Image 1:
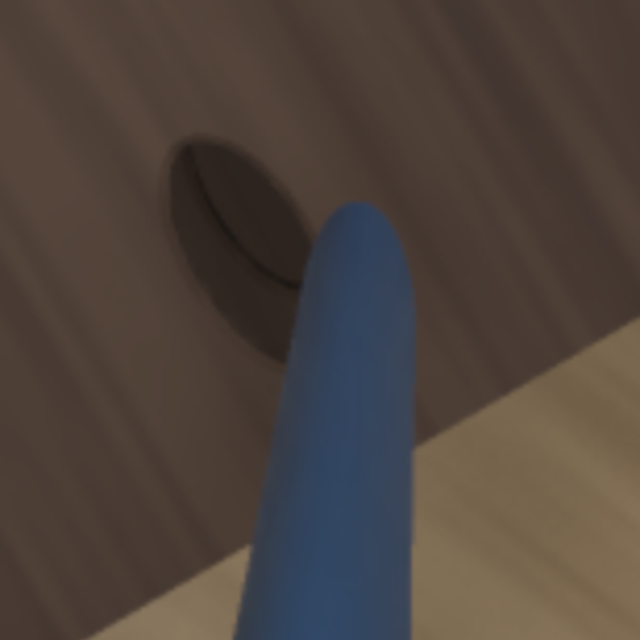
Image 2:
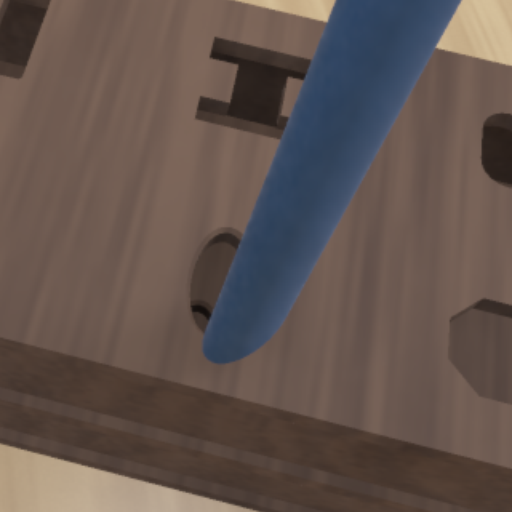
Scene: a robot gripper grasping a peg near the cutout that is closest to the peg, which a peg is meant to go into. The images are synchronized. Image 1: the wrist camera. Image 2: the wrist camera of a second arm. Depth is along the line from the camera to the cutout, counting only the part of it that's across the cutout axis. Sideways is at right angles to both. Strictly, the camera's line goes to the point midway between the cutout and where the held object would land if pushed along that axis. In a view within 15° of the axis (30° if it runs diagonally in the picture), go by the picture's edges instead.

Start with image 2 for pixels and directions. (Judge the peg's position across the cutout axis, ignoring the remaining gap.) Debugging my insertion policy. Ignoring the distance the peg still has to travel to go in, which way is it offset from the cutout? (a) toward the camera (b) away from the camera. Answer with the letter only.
a

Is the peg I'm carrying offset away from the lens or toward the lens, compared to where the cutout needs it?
It's offset toward the lens.

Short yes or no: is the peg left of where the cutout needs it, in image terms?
No

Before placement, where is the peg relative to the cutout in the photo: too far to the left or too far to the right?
It's too far to the right.

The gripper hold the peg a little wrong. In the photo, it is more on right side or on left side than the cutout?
Right side

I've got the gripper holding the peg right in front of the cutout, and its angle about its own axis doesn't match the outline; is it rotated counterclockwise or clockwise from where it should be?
It's rotated 31° clockwise from where it should be.

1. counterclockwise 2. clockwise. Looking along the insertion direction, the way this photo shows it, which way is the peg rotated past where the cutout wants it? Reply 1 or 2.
2

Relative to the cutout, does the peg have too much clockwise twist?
Yes.
